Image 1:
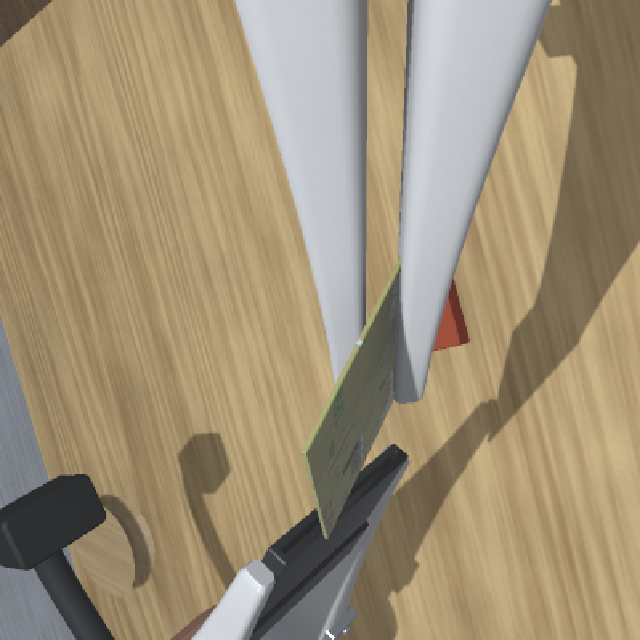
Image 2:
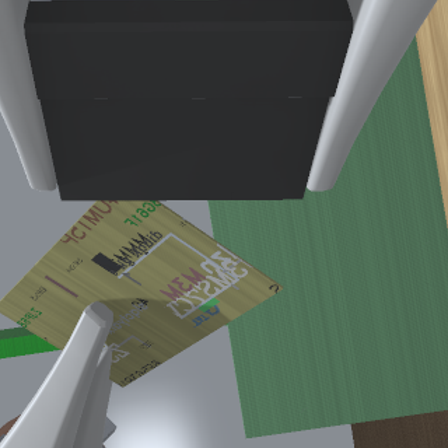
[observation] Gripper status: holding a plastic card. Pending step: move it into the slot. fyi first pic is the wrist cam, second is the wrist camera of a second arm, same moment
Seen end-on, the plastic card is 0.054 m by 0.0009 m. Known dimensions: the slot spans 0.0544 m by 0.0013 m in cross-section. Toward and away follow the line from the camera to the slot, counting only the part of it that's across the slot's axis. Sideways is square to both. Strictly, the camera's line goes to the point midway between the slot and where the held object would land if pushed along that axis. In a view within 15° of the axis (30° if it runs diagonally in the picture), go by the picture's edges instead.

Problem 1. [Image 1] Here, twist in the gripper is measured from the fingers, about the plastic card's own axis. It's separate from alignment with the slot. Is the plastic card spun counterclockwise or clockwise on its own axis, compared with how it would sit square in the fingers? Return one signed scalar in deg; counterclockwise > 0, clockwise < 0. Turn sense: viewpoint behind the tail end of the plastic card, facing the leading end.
-26
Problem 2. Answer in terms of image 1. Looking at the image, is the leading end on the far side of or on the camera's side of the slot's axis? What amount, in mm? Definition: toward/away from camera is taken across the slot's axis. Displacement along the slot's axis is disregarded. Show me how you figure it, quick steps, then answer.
Image 1: leading end at [369, 447], slot at [345, 497]
Image 2: leading end at [204, 233], slot at [181, 191]
Let g be the gap along the axis, d the offset away from image 1's camera, and s the offset to the right in image 1
s ≈ -1.5 mm
In image 1 it looks 14.6 mm out along the axis: 0.67 g + 0.74 d = 14.6
In image 2 it looks 6.4 mm across the axis (right is positive): 0.98 d + 0.2 s = 6.4
Solving: g = 14.2 mm, d = 6.8 mm
So: 6.8 mm to the far side
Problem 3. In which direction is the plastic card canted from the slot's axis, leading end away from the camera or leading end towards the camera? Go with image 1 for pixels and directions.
Away
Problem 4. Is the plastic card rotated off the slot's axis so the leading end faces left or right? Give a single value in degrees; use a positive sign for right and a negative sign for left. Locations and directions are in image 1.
7
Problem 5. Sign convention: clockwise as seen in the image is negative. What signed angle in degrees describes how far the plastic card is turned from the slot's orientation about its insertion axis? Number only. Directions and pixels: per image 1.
18
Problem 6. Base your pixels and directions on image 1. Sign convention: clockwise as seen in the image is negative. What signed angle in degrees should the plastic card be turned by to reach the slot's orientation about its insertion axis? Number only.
-18
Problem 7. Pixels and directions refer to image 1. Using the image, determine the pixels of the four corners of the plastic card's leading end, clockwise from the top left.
[405, 367], [408, 368], [330, 534], [326, 533]
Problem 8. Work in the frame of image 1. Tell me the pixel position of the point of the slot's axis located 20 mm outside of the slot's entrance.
[373, 452]
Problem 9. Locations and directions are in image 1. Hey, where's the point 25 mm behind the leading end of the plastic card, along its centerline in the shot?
[370, 420]
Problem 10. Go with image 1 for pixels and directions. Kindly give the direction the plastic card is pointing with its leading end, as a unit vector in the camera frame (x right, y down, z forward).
[0.03, 0.37, 0.93]
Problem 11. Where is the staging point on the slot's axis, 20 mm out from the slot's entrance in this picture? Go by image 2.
[180, 236]
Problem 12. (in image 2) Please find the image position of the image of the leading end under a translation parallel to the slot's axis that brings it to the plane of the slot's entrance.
[207, 201]
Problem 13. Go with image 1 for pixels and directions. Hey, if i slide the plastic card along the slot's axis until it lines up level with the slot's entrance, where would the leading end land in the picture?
[350, 478]
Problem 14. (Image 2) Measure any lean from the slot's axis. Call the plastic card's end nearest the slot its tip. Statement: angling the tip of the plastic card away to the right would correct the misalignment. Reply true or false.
false
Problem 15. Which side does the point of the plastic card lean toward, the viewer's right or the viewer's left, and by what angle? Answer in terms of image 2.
The viewer's right, 33°
